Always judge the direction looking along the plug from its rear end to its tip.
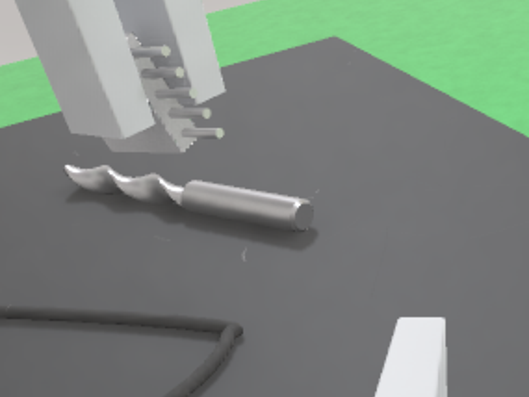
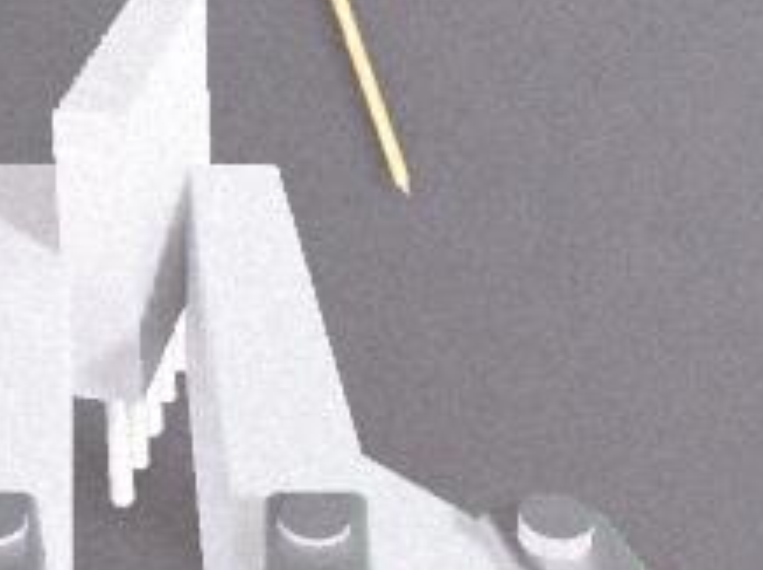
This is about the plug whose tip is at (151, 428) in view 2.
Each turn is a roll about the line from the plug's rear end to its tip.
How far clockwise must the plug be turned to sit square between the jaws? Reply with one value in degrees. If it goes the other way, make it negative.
-16
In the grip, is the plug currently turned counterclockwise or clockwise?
Clockwise
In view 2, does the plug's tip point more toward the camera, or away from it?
Away
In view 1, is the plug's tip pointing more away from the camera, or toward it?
Toward
